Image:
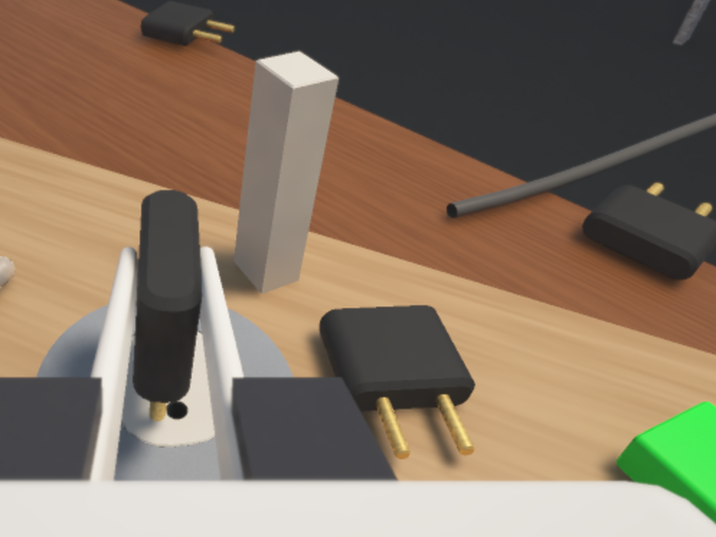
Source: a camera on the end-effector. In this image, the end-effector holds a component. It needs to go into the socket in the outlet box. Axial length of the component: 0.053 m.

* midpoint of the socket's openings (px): (171, 381)
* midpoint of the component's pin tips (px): (157, 385)
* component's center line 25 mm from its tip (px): (163, 323)
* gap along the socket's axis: 2.8 mm
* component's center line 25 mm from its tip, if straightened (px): (158, 323)
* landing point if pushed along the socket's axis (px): (157, 392)
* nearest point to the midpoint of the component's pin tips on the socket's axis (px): (172, 375)

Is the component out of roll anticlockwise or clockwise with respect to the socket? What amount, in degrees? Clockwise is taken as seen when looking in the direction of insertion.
7.9° clockwise

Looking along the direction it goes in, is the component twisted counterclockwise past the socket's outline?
No.

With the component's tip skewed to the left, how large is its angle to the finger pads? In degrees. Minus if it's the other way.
3.6

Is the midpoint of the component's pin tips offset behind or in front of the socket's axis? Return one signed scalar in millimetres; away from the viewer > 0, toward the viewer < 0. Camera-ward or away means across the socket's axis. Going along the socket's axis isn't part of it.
-3.7
